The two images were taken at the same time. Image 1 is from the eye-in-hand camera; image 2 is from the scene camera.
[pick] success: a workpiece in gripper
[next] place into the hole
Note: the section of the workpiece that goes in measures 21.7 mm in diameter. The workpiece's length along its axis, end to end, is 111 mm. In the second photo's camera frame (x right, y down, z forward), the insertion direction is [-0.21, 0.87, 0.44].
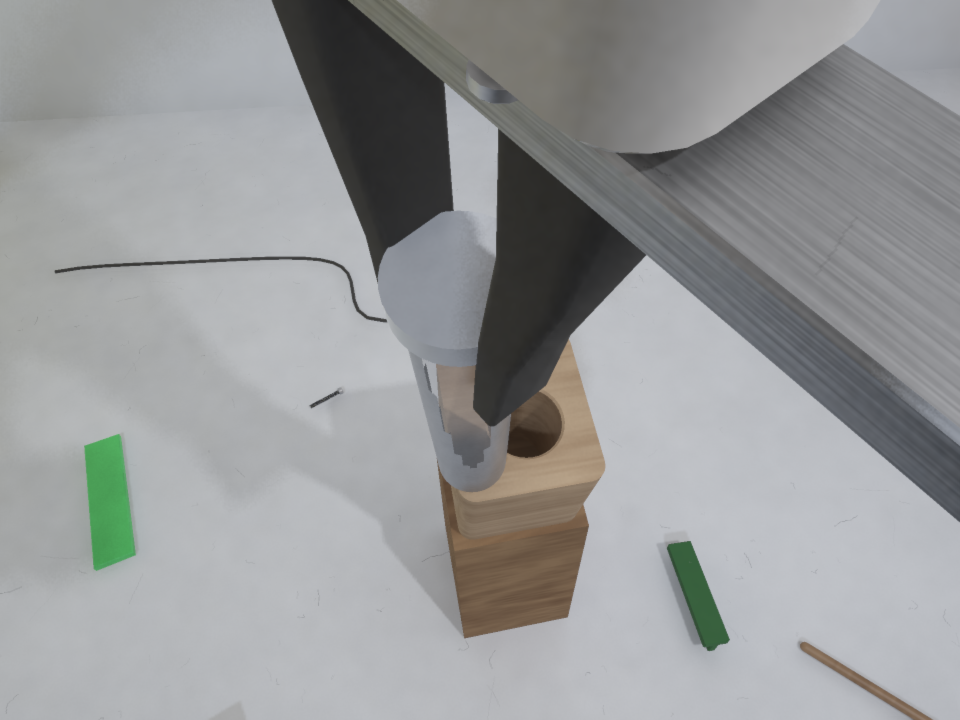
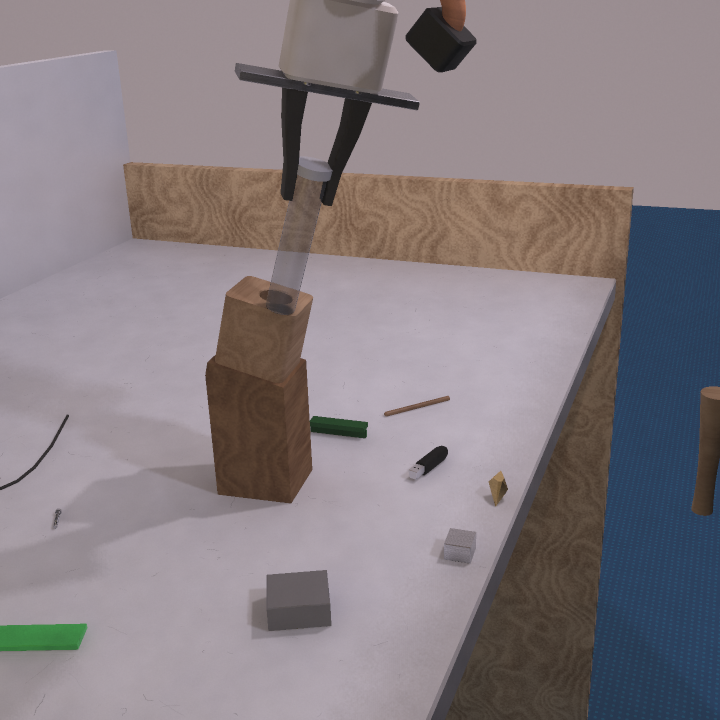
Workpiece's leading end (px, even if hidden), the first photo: [472, 459]
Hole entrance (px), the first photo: [524, 421]
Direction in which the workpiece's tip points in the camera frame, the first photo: [0.01, 0.41, 0.91]
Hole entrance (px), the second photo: [276, 296]
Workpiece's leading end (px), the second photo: [280, 308]
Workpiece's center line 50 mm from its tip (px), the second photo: [294, 246]
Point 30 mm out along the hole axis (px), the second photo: [283, 259]
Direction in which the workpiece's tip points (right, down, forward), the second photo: [-0.25, 0.84, 0.49]
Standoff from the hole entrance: 0.8 mm
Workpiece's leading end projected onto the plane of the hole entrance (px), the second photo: [279, 309]
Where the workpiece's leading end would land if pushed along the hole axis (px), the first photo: [472, 460]

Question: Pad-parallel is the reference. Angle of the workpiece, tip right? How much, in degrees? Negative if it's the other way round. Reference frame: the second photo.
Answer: -1

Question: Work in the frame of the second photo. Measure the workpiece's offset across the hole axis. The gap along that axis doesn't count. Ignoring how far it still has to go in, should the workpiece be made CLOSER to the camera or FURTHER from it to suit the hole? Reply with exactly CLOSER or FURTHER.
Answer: FURTHER

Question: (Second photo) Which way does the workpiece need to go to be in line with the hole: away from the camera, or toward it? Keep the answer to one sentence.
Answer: It needs to go away from the camera.

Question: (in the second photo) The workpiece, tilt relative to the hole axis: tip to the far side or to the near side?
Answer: Far side

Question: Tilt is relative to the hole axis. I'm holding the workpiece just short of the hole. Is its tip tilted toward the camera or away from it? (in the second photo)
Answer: Away from the camera.

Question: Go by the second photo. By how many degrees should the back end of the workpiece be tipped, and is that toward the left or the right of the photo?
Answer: 2°, toward the left.

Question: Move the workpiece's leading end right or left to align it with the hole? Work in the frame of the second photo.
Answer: Left

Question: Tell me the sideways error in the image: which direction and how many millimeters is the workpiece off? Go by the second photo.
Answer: Right, 4.5 mm

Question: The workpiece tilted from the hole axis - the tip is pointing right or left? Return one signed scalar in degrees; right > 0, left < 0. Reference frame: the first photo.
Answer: 2
